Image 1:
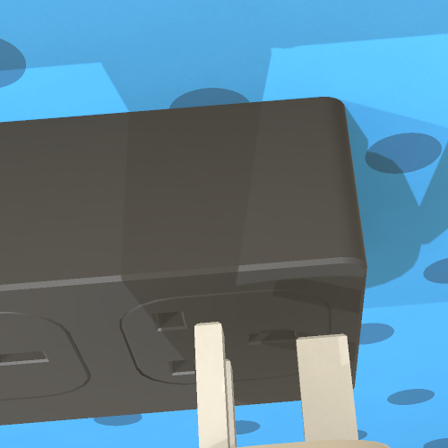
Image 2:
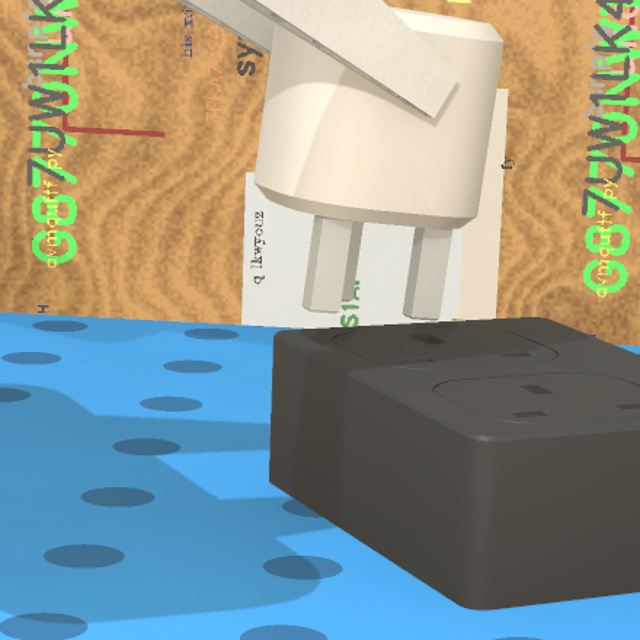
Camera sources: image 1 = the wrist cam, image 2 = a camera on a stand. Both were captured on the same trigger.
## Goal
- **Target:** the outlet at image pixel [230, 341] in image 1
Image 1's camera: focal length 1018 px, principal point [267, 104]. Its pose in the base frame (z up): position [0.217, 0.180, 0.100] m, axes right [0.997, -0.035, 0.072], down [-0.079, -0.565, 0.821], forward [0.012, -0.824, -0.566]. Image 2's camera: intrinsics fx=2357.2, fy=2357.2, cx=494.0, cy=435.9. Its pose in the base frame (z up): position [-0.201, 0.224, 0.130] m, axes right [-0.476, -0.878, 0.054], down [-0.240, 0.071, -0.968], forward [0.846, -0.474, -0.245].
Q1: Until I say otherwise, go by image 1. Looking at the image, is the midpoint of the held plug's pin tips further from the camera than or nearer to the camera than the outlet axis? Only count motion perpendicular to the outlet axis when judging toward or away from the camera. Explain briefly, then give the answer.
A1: Image 1: tip at [274, 341], outlet at [230, 341]
Image 2: tip at [350, 305], outlet at [445, 346]
Let g be the gap along the axis, d the offset away from image 1's camera, and s the offset to the right in image 1
s ≈ 7.4 mm
In image 1 it looks 0.5 mm out along the axis: 0.93 g + 0.37 d - 0.01 s = 0.5
In image 2 it looks -19.3 mm across the axis (right is positive): 0.89 d - 0.45 s = -19.3
Solving: g = 7.8 mm, d = -17.9 mm
=> nearer
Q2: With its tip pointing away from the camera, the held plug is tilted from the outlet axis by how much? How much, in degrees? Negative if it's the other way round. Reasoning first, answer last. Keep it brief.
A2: Tip at [274, 341]
10 mm back along its center line: [279, 405]
If it were straight, that would be at [279, 403]
The difference has a component of 2.4 px further from the camera
At about 2.11 px/mm, that's 2.4 / 2.11 = 1.1 mm
Its back end leans asin(1.1 / 10) = 6° that way, so its tip points nearer to the camera
=> -6
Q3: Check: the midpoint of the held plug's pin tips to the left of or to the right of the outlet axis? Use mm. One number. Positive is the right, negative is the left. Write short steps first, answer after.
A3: Tip at [274, 341], outlet at [230, 341]
Gap along the axis ≈ 7.7 mm
Pushed straight in, it lands at [270, 296]
Its miss has a component of 43.3 px to the right
Scale that way ≈ 5.86 px/mm
Offset = 43.3 / 5.86 = 7.4 mm
=> 7.4
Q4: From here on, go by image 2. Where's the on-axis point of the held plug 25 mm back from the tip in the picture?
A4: [368, 181]
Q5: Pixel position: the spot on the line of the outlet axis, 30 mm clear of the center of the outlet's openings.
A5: [452, 198]
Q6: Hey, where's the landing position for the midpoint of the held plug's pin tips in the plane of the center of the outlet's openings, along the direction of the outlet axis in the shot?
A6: [349, 343]
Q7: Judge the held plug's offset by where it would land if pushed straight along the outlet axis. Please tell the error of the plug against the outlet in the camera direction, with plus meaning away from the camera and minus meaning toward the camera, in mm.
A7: -1.0 mm
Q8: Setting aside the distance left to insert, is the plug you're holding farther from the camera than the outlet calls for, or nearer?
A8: Nearer
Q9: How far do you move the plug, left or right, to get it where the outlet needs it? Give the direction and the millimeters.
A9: 19.3 mm right
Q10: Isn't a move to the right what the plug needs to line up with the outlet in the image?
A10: Yes
